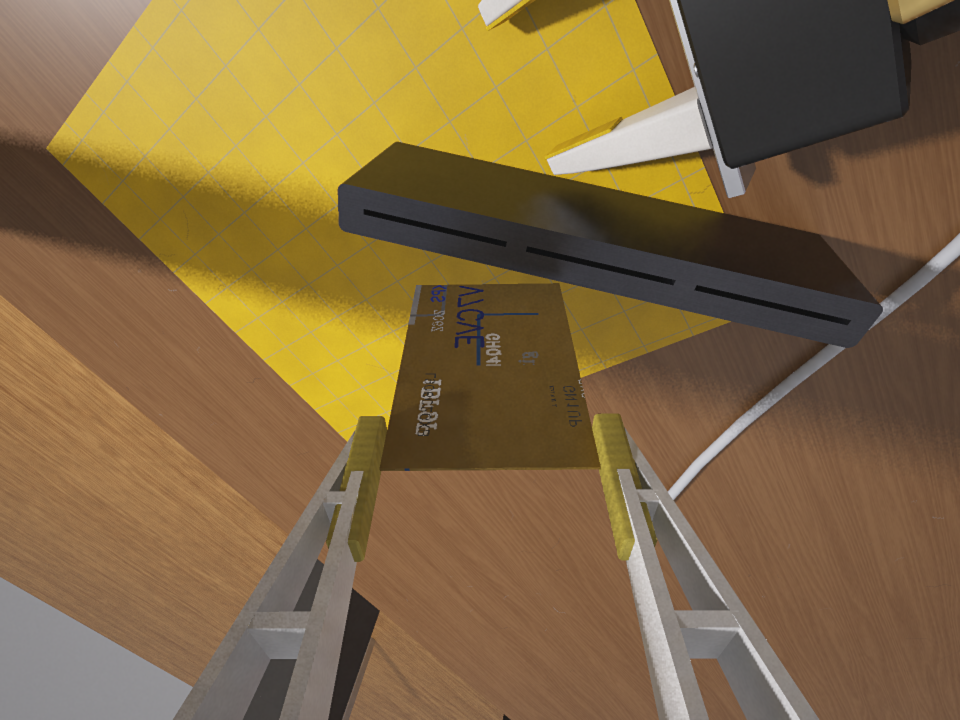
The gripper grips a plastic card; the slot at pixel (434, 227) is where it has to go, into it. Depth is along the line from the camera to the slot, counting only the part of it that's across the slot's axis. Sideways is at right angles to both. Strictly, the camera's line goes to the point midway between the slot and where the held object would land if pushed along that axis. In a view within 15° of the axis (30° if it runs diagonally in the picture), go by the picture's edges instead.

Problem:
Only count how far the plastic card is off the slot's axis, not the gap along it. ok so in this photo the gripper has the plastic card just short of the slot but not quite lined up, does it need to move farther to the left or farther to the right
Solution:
farther to the left

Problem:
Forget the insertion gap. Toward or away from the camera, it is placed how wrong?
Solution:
Too far away from the camera

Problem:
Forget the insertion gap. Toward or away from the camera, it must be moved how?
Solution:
Toward the camera

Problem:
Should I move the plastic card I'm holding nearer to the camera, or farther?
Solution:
I should move it nearer.

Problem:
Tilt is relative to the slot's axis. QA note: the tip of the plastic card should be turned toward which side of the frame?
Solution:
Right

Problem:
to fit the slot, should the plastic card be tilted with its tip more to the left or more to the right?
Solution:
right

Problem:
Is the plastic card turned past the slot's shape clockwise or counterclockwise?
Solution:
counterclockwise
